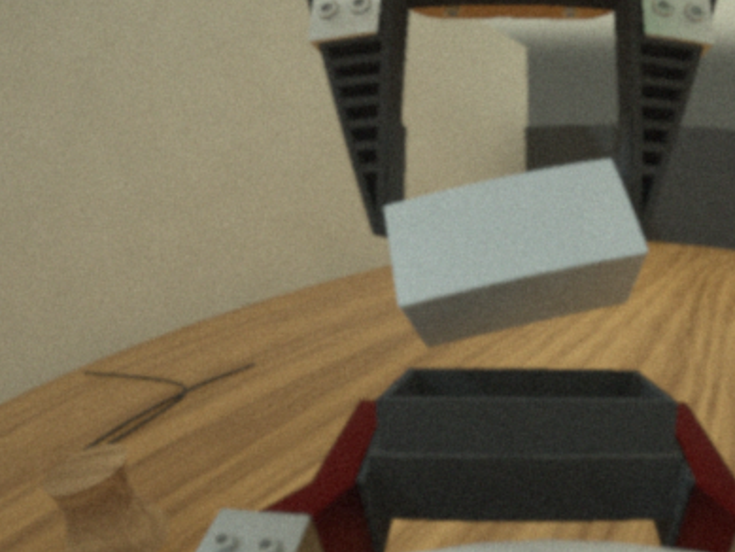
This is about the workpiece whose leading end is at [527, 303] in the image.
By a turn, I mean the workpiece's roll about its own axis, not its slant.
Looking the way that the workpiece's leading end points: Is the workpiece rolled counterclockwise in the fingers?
No
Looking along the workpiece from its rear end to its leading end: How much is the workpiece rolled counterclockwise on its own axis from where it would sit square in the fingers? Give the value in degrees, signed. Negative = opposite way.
-3
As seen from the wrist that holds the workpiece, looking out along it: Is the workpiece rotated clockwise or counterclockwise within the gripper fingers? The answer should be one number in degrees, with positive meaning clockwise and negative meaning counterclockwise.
3
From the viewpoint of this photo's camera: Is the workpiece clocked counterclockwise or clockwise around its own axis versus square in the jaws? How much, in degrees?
Counterclockwise, 3°
